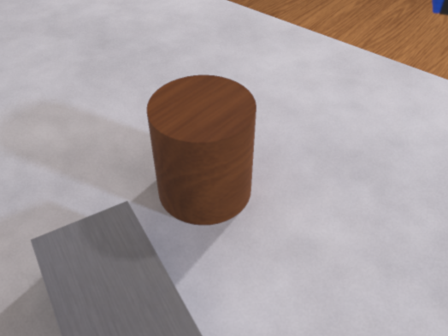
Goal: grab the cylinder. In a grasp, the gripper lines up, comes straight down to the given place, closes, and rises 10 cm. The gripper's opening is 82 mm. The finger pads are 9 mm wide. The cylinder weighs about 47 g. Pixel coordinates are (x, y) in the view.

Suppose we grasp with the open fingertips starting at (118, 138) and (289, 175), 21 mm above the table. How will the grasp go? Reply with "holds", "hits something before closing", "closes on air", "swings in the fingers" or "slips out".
holds
